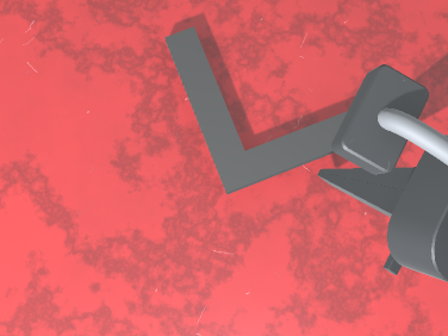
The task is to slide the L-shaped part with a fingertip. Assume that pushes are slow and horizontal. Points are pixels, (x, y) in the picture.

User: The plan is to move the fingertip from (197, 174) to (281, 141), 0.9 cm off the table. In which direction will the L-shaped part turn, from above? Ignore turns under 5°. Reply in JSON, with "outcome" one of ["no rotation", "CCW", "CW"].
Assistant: {"outcome": "CCW"}
